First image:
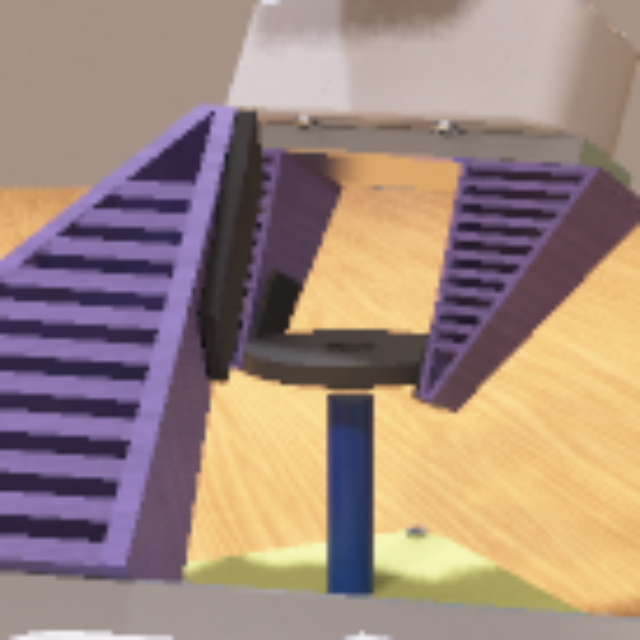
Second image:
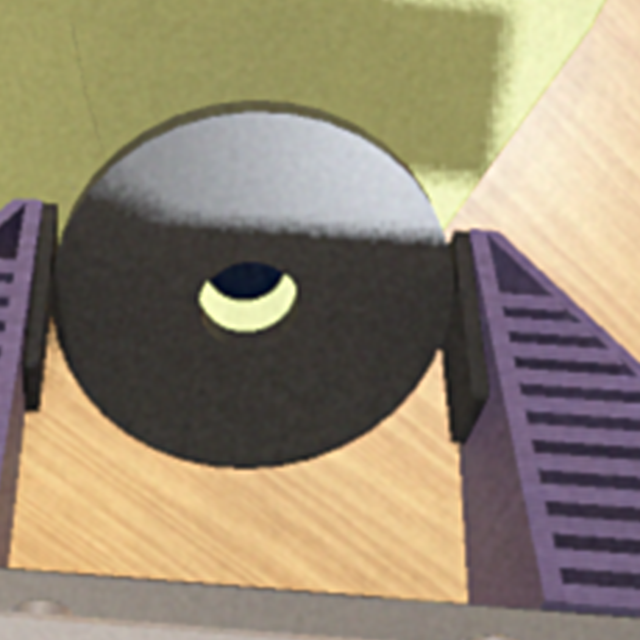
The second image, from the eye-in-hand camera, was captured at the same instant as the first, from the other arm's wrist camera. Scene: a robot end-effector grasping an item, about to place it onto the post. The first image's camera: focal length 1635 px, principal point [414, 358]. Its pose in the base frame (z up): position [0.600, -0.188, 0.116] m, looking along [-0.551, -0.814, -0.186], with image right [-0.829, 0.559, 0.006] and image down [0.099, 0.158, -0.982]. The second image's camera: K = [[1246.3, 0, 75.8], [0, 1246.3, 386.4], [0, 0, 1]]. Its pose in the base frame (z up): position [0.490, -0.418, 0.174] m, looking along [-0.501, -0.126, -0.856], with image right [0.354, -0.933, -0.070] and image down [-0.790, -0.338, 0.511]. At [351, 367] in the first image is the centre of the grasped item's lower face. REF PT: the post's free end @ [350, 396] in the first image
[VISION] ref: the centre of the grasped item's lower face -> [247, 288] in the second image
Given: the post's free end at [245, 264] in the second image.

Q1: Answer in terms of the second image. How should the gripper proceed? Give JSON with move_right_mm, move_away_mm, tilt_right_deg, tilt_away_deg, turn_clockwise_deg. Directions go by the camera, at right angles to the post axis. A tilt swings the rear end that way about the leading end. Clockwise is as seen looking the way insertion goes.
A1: {"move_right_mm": 0.1, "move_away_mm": -0.1, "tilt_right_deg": 0, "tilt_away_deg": 0, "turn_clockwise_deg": 0}
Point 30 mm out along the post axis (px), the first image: [350, 240]
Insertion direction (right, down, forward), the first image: [-0.01, 0.98, 0.19]
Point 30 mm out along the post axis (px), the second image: [261, 411]
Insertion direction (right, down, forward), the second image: [0.07, -0.51, 0.86]
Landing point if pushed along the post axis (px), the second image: [244, 265]
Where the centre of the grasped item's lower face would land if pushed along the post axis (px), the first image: [351, 395]
